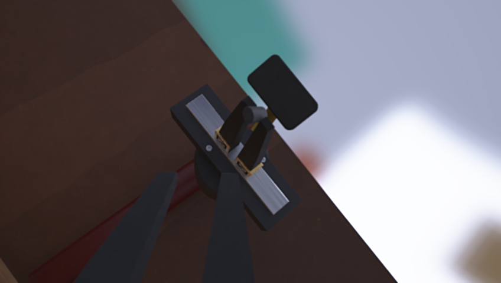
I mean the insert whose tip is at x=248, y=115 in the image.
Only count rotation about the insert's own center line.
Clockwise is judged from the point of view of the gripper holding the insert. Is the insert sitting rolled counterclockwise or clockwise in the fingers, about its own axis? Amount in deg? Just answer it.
28° counterclockwise
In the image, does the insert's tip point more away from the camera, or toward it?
Toward
